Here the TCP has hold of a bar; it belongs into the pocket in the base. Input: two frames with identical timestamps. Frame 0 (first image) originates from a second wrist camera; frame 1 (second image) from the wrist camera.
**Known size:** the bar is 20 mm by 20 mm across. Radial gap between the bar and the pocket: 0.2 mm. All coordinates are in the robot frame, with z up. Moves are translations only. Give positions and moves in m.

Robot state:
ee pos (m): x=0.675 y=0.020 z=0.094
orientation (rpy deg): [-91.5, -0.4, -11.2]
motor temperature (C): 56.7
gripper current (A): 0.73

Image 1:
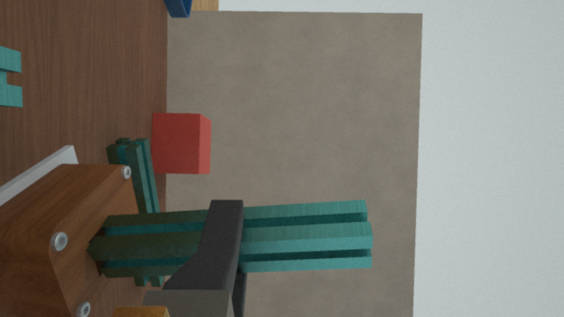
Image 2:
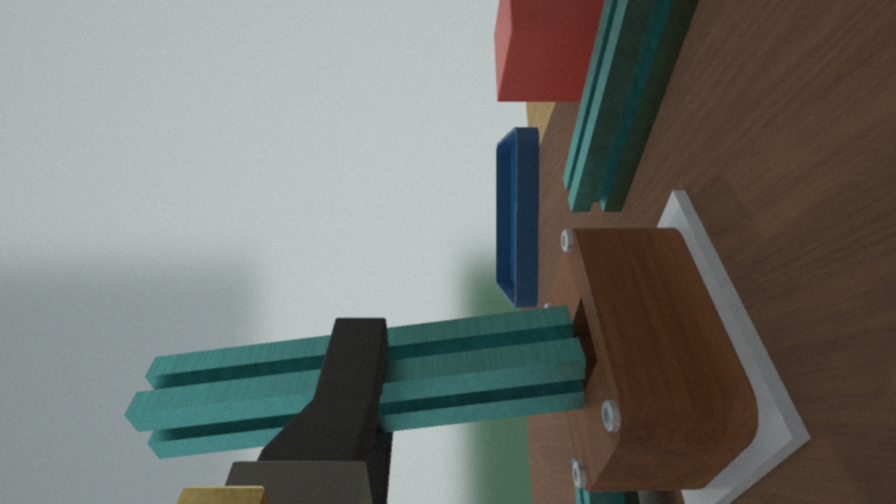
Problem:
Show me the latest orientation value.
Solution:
[-91.5, -0.4, -11.2]

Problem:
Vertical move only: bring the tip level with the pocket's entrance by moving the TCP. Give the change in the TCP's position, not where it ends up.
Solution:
x=0.000 y=0.000 z=-0.002
